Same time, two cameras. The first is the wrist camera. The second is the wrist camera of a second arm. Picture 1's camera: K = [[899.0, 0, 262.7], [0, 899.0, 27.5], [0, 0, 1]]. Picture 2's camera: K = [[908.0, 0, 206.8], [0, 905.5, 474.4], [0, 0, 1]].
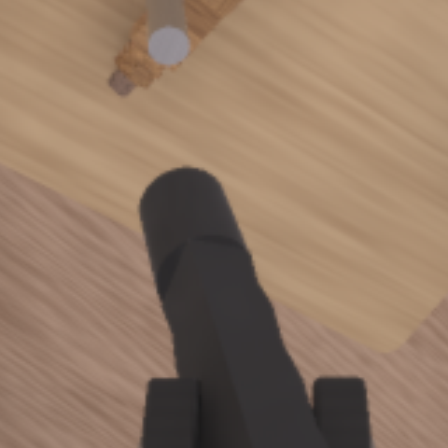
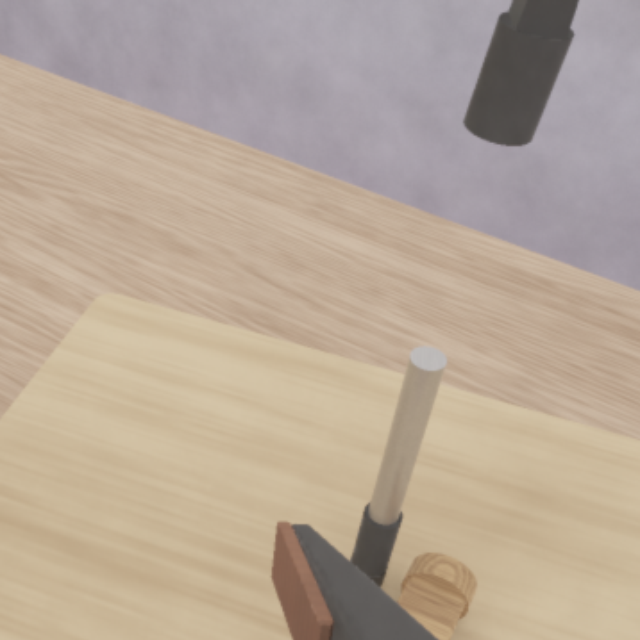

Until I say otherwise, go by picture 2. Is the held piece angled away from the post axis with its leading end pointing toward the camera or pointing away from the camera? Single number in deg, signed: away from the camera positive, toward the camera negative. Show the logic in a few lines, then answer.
Leading end at (497, 130)
20 mm back along its center line: (531, 39)
If it were straight, that would be at (523, 41)
The difference has a component of 3.6 px away from the camera
At about 1.93 px/mm, that's 3.6 / 1.93 = 1.9 mm
Its back end leans asin(1.9 / 20) = 5° that way, so its leading end points toward the camera
So: -5
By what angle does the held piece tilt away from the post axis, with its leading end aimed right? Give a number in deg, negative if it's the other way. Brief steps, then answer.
Leading end at (497, 130)
20 mm back along its center line: (531, 39)
If it were straight, that would be at (523, 41)
The difference has a component of 7.0 px right
At about 4.85 px/mm, that's 7.0 / 4.85 = 1.4 mm
Its back end leans asin(1.4 / 20) = 4° that way, so its leading end points left
So: -4
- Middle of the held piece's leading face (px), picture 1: (182, 205)
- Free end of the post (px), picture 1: (168, 46)
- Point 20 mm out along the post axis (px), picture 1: (172, 80)
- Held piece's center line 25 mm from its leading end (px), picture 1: (208, 286)
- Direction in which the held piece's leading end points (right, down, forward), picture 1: [-0.24, -0.33, 0.91]
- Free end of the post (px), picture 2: (428, 358)
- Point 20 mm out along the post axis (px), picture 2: (444, 302)
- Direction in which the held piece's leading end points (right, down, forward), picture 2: [-0.14, 0.70, 0.70]
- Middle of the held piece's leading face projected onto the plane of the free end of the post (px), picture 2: (429, 362)
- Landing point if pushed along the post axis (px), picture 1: (168, 51)
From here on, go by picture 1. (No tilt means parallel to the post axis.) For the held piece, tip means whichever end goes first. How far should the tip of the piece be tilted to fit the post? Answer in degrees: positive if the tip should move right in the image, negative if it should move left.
+7°
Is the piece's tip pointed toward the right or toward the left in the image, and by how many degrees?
Toward the left, 7°
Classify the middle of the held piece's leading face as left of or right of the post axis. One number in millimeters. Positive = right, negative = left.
-0.3
